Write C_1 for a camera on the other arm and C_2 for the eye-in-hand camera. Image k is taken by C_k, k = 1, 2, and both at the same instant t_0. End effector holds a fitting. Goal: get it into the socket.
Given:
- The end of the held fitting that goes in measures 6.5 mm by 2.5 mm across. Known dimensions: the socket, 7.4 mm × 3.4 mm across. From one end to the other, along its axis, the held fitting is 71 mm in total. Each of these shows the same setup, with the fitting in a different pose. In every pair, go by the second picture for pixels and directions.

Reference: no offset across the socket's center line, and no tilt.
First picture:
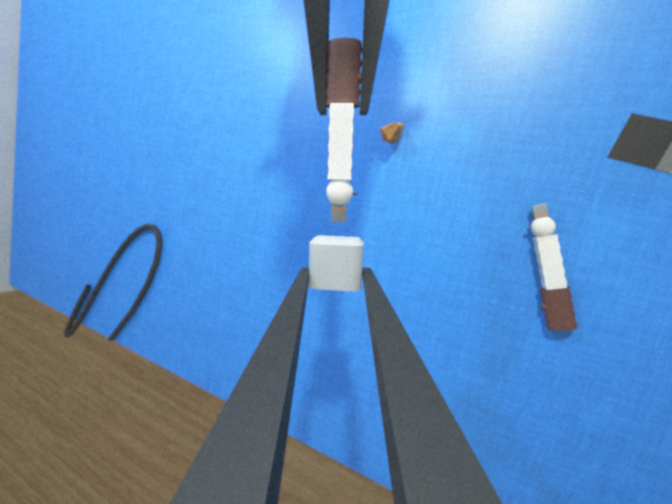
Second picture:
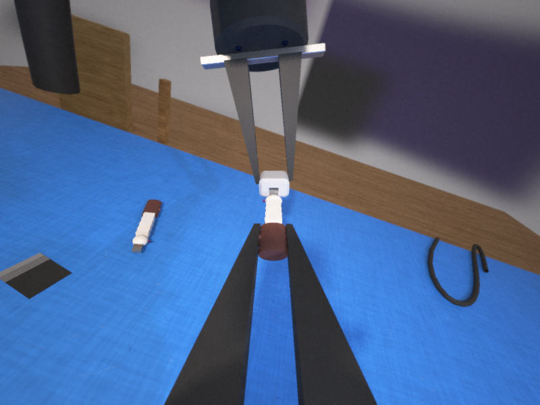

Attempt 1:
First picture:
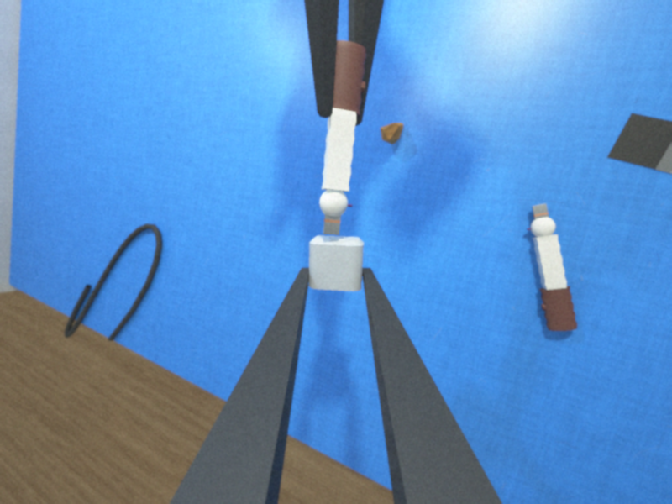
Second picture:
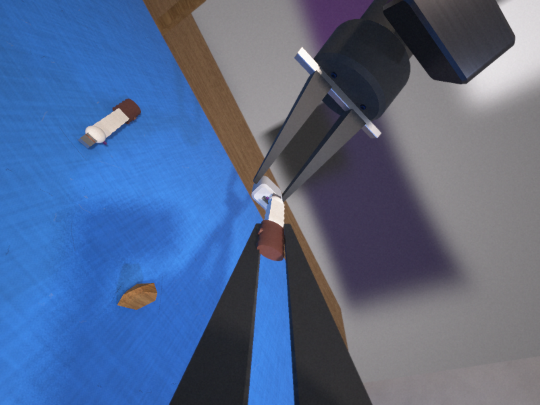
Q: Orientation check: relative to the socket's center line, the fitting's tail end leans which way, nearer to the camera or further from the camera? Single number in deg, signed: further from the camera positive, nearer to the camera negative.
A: -1

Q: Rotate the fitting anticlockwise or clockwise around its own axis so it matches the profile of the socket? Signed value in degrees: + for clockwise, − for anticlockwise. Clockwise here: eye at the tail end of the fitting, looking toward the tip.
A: 17

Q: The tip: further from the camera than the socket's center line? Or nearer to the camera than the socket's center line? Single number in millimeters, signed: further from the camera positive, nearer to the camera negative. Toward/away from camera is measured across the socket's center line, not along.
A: -4.3

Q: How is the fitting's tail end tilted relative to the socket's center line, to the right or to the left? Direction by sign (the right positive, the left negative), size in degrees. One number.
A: -4

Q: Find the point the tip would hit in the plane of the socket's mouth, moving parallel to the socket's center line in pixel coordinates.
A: (276, 194)
